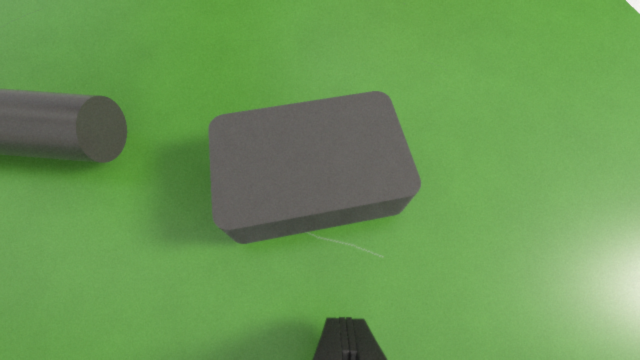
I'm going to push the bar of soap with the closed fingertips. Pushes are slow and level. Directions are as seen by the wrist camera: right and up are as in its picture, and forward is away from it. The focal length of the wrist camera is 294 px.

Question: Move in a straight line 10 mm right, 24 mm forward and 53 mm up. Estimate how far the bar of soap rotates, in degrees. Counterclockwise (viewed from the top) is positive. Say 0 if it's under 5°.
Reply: 19

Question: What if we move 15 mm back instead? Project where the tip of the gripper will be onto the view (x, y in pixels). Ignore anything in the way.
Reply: (348, 356)
